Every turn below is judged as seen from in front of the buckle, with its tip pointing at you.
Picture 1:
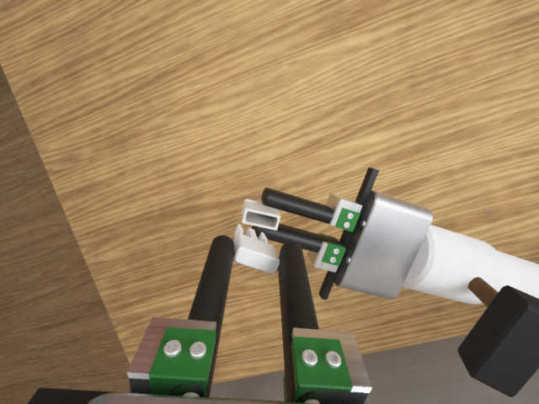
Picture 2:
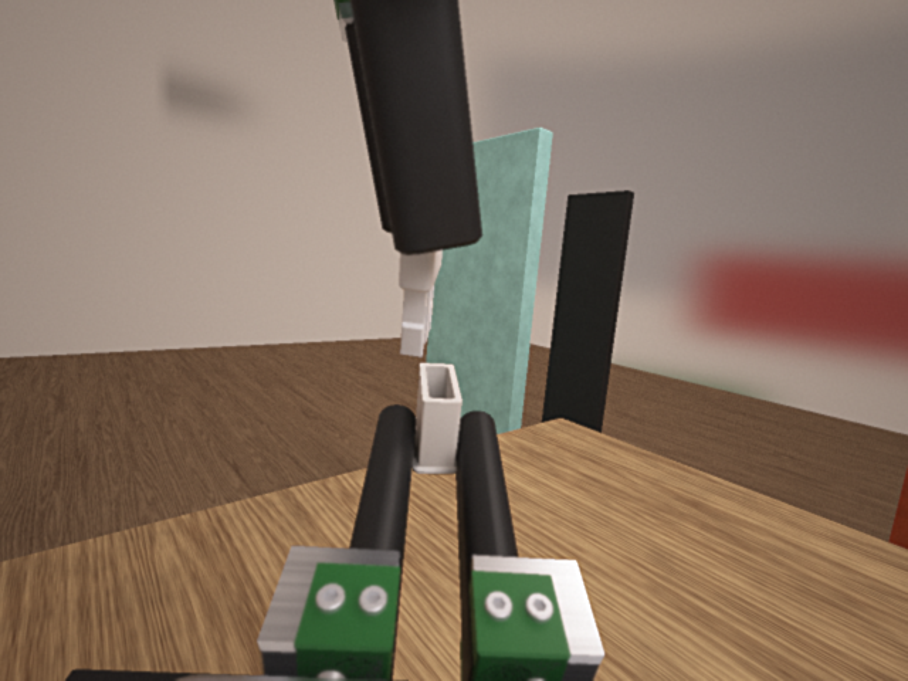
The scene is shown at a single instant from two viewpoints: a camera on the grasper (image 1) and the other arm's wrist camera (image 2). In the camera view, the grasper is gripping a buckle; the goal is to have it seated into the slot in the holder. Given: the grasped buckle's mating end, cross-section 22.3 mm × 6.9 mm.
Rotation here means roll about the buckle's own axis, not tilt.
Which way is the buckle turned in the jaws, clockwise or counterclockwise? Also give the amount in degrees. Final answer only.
17 deg counterclockwise
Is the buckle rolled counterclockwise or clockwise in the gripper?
Counterclockwise
